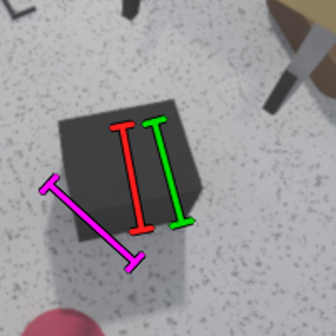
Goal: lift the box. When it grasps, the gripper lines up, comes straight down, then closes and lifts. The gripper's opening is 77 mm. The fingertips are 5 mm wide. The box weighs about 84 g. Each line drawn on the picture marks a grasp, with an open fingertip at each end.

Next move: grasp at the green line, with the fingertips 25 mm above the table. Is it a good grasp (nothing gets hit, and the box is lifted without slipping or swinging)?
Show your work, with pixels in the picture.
Open fingertips: (154, 121) and (181, 223)
Way in: clear.
The fingers overlap it by 43 mm from their tips.
Width at the pads: 63 mm
Once gripped, the pads press on it head-on.
Weight: about 84 g
Center of mass: (125, 173), 31 mm horizontally from the middle of where it's gripped
The pads can hold that.
Answer: Yes.
